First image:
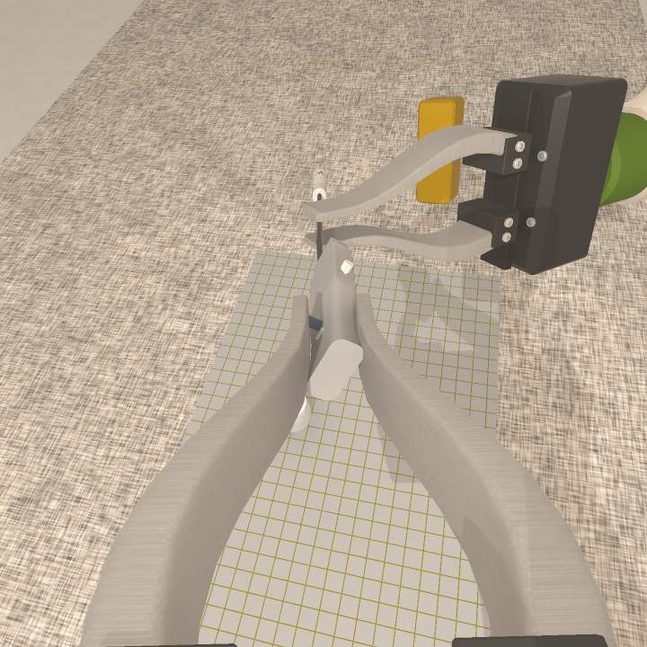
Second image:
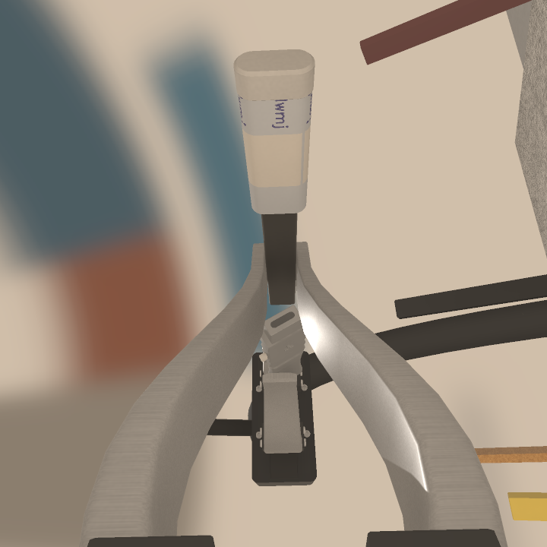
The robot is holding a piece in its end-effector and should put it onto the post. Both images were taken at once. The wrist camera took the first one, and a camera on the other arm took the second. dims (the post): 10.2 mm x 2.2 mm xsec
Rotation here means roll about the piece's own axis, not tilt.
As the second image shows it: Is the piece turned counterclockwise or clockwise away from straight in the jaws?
Counterclockwise
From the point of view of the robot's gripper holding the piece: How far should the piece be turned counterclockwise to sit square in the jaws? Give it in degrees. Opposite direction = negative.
29.2
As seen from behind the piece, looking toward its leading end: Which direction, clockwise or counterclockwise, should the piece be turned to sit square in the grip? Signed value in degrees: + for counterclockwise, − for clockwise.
29.2
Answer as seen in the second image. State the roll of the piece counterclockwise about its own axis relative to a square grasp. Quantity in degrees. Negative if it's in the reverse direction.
29.2
